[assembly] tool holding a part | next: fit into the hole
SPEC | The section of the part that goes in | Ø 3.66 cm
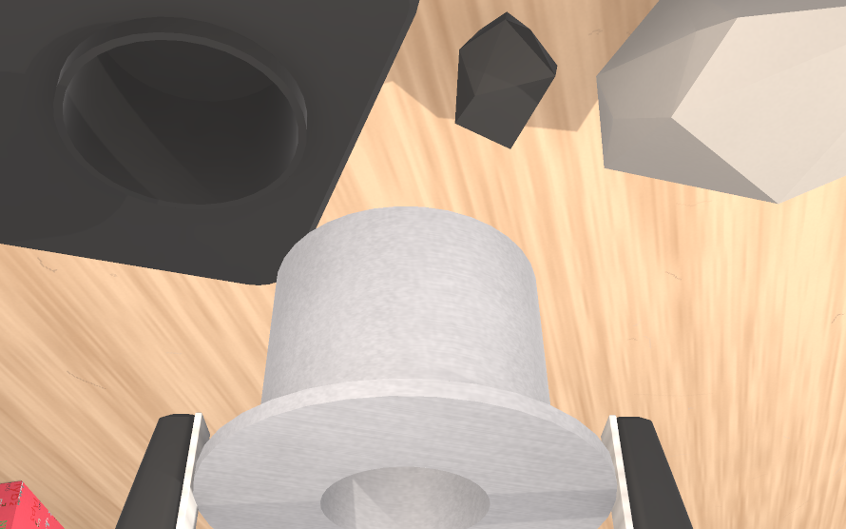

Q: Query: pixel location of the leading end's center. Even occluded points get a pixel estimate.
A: (406, 296)

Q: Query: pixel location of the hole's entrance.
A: (183, 130)

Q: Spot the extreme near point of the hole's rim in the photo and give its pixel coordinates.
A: (174, 40)

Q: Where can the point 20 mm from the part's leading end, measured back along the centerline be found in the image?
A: (405, 420)

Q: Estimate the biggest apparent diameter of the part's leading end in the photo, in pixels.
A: 260

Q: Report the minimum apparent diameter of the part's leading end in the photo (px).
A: 160

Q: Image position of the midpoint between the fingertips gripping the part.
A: (405, 424)

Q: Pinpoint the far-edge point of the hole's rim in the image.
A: (190, 204)

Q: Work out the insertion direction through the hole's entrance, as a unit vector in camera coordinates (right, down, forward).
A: [-0.05, -0.81, 0.59]

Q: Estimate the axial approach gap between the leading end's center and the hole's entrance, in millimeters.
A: 33.4

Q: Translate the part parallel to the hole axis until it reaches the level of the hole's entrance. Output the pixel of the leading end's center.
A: (396, 126)

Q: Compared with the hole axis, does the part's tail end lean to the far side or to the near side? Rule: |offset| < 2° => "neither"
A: Near side

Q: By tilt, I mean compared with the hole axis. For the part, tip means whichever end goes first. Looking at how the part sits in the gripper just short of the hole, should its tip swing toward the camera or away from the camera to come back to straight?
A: Its tip should swing 3° toward the camera.
